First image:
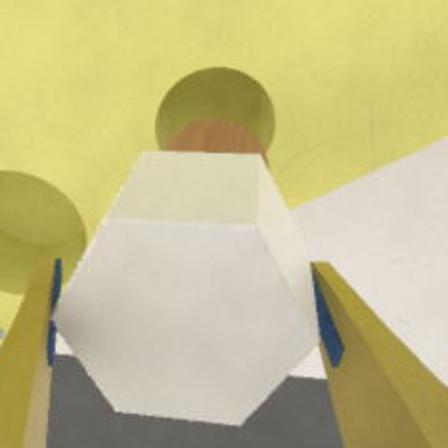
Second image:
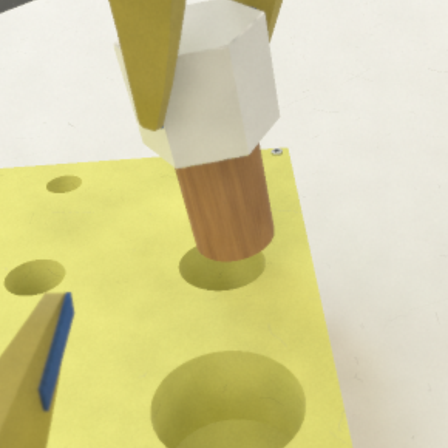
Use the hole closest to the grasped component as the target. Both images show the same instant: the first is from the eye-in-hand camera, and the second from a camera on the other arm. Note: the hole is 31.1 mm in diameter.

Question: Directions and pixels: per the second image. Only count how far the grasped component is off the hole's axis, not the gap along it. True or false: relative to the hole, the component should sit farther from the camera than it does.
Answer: True
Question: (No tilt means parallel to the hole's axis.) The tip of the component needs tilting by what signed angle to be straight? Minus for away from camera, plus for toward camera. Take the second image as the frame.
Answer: +2.8°
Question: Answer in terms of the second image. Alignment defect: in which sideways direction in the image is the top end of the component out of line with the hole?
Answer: Left
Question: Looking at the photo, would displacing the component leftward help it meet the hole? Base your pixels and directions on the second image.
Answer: Yes
